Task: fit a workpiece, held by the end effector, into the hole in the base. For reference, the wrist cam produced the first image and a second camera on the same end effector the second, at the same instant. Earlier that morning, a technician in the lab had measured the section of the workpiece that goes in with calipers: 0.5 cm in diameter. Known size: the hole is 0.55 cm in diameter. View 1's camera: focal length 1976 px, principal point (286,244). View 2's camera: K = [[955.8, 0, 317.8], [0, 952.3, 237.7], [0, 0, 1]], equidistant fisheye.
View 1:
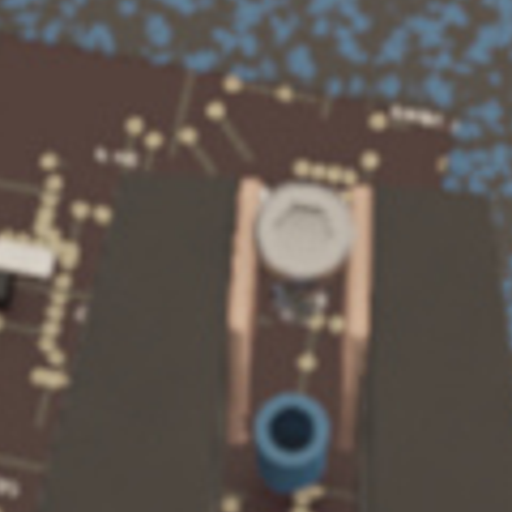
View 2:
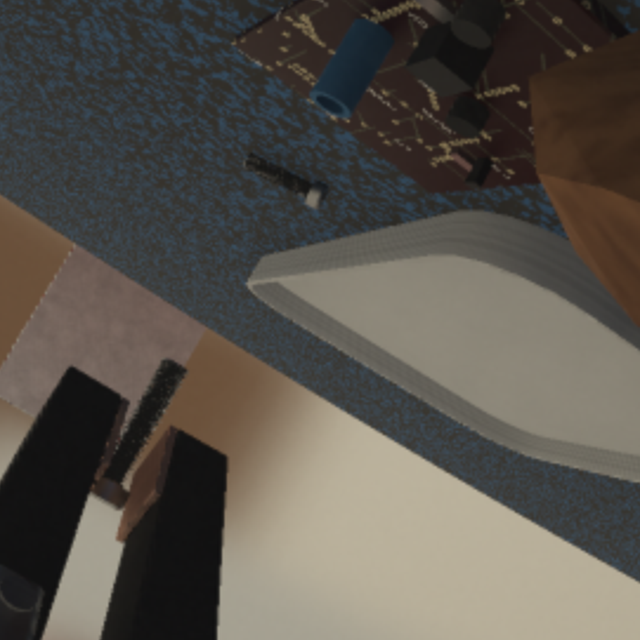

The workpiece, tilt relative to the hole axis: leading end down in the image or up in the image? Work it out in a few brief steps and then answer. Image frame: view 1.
Leading end at (299,295)
20 mm back along its center line: (302,245)
If it were straight, that would be at (303,219)
The difference has a component of 25.1 px down in the image
At about 12.32 px/mm, that's 25.1 / 12.32 = 2.0 mm
Its rear end leans asin(2.0 / 20) = 6° that way, so its leading end points up in the image
Final answer: Up
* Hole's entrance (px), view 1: (291,429)
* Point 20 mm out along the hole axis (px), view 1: (294,384)
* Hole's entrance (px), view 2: (330,105)
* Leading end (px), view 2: (175,364)
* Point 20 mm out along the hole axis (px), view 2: (271,202)
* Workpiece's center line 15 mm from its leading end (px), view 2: (129,446)
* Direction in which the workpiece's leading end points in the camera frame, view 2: [0.45, -0.83, 0.33]
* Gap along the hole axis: 50.8 mm
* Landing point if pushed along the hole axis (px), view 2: (330,105)
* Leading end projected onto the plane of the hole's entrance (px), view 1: (291,429)
